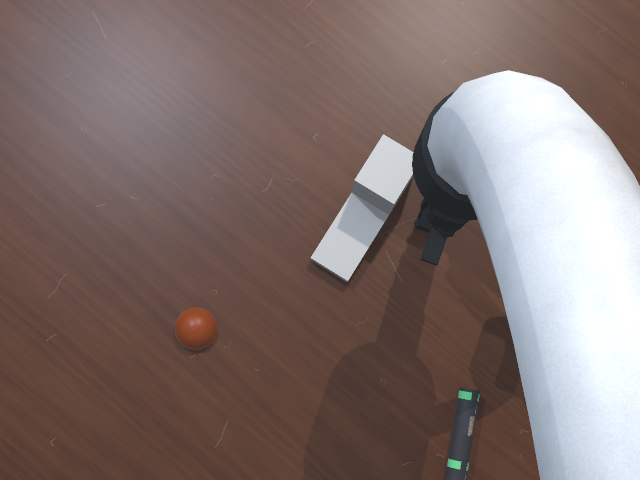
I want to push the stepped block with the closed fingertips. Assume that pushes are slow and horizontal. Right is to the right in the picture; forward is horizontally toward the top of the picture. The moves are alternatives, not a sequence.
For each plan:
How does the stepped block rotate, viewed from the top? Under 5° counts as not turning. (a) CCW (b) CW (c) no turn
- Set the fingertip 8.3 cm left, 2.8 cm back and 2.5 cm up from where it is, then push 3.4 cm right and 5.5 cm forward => b
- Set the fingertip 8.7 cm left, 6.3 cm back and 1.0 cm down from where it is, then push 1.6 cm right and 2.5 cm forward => c
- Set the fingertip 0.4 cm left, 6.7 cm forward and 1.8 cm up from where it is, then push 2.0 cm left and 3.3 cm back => c
